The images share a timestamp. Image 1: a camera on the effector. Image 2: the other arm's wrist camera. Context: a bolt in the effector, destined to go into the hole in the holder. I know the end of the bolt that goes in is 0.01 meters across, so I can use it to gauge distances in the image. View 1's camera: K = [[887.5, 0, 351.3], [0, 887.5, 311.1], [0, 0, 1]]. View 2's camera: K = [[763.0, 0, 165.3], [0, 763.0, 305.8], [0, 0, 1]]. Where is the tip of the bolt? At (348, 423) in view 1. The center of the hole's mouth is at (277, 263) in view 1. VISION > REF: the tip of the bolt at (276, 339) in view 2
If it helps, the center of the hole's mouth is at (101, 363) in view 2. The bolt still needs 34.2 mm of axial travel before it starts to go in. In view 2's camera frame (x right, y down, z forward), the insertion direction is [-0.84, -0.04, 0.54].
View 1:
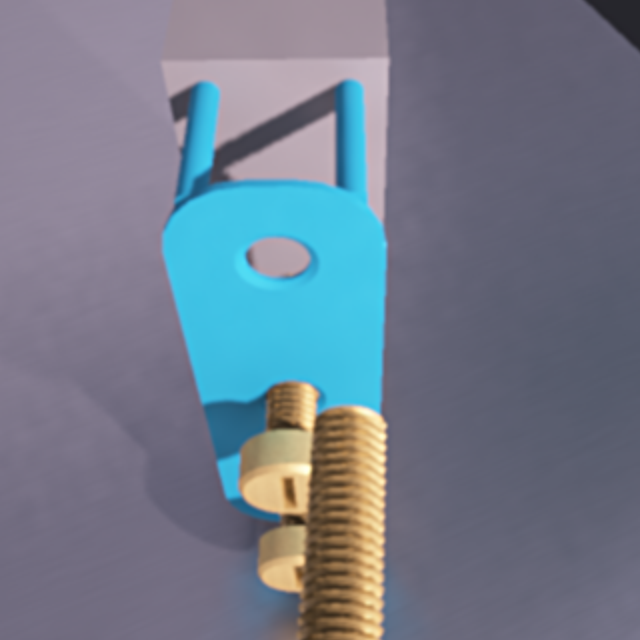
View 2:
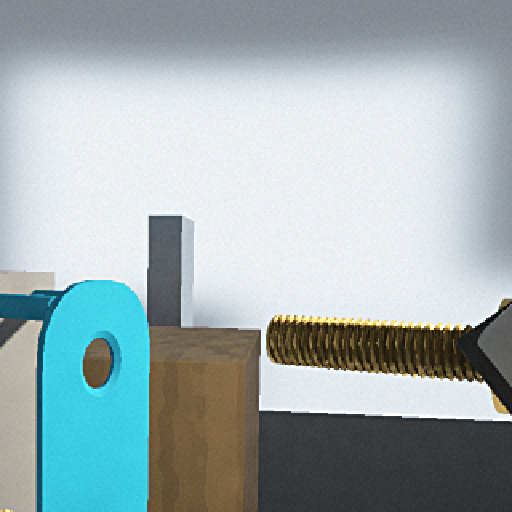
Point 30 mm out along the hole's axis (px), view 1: (269, 421)
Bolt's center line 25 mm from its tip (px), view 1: (340, 607)
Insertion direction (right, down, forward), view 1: [-0.01, -0.79, 0.62]
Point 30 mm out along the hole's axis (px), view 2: (229, 376)
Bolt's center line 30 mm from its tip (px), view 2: (431, 350)
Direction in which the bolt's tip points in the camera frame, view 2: [-0.82, -0.04, 0.58]
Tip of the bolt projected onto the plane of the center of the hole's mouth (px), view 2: (133, 329)
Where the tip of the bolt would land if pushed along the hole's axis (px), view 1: (346, 235)
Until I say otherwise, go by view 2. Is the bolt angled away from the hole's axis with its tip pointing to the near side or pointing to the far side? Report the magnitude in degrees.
Far side, 3 deg
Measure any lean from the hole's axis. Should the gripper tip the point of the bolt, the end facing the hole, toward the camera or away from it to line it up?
Toward the camera
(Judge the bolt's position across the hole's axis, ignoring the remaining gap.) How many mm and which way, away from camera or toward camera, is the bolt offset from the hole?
10 mm away from the camera.
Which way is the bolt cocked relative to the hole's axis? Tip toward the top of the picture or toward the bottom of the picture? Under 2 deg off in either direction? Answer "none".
none
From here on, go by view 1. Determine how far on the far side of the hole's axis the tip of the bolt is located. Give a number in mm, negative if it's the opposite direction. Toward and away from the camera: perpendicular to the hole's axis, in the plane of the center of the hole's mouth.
-7
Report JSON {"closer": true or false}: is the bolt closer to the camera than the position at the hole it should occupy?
{"closer": true}
